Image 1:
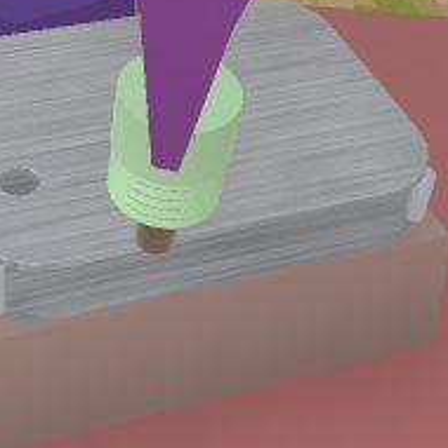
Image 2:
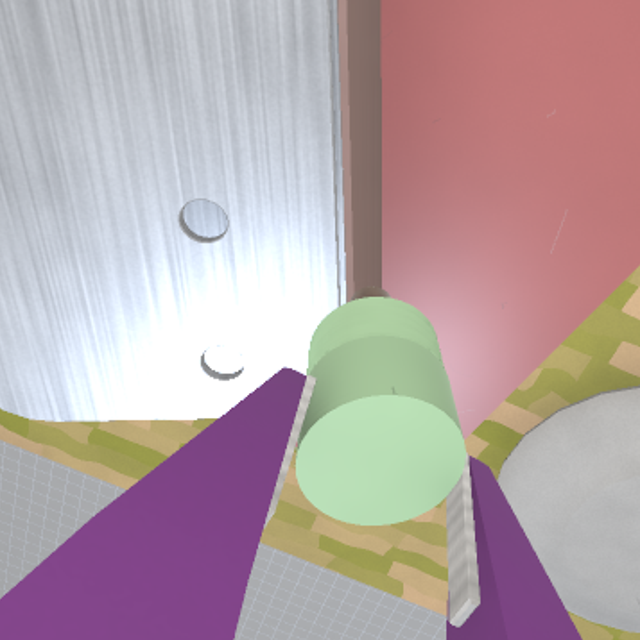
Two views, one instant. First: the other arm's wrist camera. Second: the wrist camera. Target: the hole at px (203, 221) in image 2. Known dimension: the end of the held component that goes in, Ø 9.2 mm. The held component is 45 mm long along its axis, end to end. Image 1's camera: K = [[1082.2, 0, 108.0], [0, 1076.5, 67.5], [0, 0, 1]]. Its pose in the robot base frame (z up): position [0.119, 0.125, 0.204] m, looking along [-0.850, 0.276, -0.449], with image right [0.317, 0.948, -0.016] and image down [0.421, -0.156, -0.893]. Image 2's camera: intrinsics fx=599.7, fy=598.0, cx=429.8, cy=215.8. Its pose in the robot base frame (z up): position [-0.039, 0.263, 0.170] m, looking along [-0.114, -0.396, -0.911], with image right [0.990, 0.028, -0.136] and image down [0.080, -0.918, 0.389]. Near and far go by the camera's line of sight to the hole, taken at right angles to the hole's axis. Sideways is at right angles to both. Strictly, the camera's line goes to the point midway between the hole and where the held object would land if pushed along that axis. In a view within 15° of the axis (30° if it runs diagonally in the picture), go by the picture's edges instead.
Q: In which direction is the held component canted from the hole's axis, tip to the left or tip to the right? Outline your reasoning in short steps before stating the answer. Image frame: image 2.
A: Tip at x=370, y=304
30 mm back along its center line: x=377, y=397
If it were straight, that would be at x=365, y=399
The difference has a component of 10.1 px to the right
At about 5.9 px/mm, that's 10.1 / 5.9 = 1.7 mm
Its rear end leans asin(1.7 / 30) = 3° that way, so its tip points to the left
=> left
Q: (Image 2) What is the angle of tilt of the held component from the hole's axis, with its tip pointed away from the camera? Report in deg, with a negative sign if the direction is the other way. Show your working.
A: If it were straight, the held component would be seen about 32° from end-on
It's seen about 31° from end-on
Its rear end leans 32 - 31 = 1° nearer to the camera, so its tip points further from the camera
=> 1
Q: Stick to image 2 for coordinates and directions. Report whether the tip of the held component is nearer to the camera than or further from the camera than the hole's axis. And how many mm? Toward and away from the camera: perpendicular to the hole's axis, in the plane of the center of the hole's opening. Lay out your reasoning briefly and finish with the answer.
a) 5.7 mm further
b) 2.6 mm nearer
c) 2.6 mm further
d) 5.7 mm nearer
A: Image 2: tip at x=370, y=304, hole at x=203, y=221
Image 1: tip at x=154, y=239, hole at x=159, y=154
Let g be the gap along the axis, d the offset away from image 2's camera, and s the offset to the right in image 2
s ≈ 38.5 mm
In image 2 it looks -3.5 mm out along the axis: 0.48 g + 0.84 d - 0.26 s = -3.5
In image 1 it looks -18.8 mm out along the axis: 0.75 g - 0.05 d - 0.66 s = -18.8
Solving: g = 9.0 mm, d = 2.6 mm
=> c
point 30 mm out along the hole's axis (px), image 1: x=169, y=60
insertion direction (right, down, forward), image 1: [-0.05, 0.79, 0.61]
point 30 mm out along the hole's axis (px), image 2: x=152, y=294
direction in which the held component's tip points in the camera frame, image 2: [-0.13, -0.38, 0.92]
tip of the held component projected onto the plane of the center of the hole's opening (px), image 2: x=372, y=282
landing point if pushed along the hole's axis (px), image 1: x=152, y=267
